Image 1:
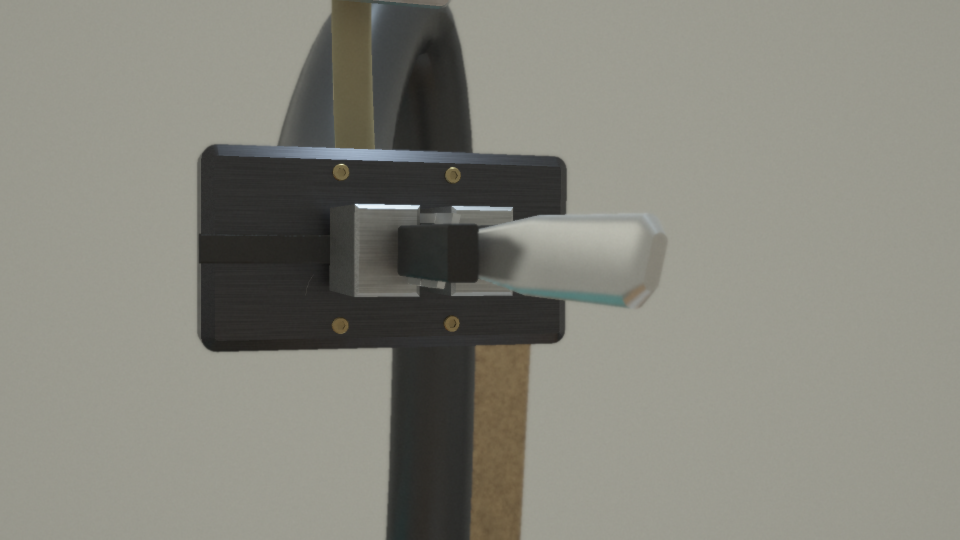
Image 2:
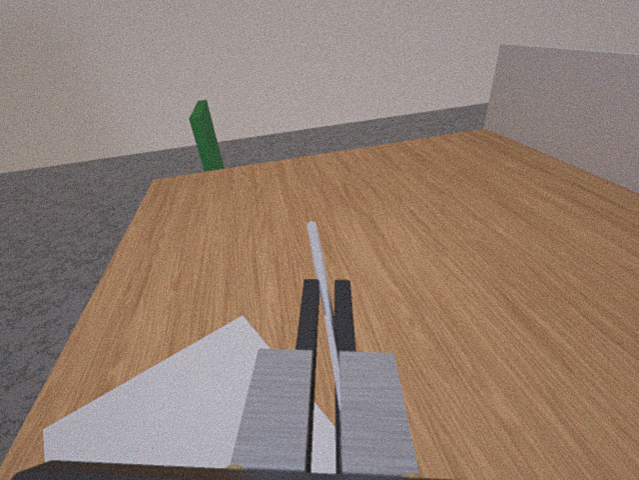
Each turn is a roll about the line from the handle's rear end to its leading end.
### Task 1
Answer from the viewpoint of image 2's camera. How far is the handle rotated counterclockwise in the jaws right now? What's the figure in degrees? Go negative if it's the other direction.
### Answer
13.4
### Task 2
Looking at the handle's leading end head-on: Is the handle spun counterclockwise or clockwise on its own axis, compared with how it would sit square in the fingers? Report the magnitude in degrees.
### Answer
clockwise, 13.4 deg
